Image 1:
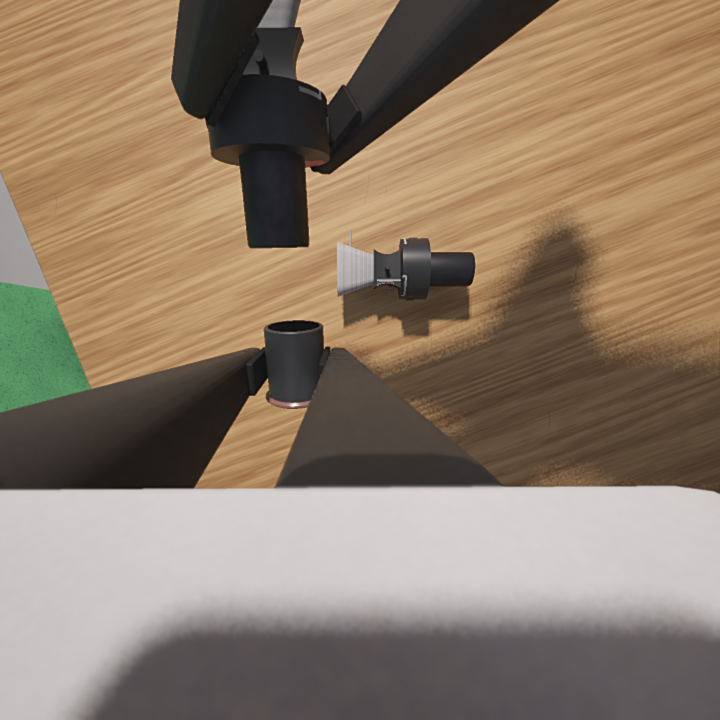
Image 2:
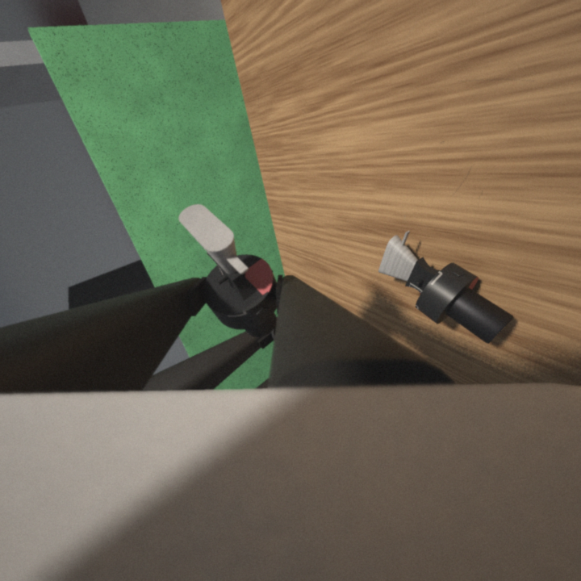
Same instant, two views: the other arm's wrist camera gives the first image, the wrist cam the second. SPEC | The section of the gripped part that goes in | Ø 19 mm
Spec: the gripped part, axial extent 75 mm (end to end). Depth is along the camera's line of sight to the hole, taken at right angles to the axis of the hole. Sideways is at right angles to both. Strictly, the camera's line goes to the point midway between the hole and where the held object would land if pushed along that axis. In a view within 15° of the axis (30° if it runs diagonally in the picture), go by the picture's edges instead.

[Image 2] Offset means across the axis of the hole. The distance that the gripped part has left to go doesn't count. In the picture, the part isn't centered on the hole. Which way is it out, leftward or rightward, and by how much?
Leftward, 12 mm
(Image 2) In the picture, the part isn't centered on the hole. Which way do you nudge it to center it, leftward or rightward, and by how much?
Rightward, 12 mm
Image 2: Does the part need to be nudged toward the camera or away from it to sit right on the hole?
Away from it
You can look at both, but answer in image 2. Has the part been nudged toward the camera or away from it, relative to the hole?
Toward it
